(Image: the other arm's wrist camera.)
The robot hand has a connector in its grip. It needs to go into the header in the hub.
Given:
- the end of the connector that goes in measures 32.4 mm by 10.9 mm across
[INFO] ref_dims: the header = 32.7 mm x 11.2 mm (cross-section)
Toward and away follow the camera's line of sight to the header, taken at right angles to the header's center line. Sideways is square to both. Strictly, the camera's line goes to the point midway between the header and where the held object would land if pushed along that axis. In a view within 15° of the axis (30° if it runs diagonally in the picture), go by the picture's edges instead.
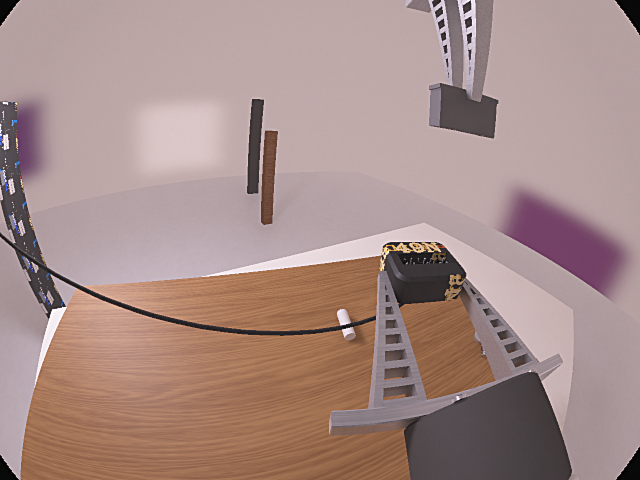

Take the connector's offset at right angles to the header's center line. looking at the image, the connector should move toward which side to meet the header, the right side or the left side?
the left side

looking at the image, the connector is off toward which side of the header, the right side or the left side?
the right side

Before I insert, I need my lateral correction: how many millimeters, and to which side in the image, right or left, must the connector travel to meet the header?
7 mm, left
